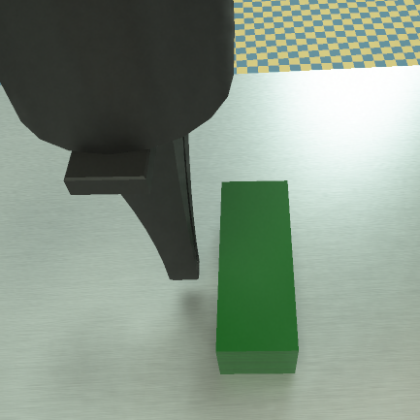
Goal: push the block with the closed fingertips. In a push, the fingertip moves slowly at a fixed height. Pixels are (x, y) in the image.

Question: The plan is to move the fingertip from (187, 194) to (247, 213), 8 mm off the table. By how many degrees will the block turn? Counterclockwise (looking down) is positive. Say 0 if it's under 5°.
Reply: -19

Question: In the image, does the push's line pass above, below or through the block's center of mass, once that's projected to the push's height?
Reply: Above it

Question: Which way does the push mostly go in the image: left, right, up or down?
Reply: right
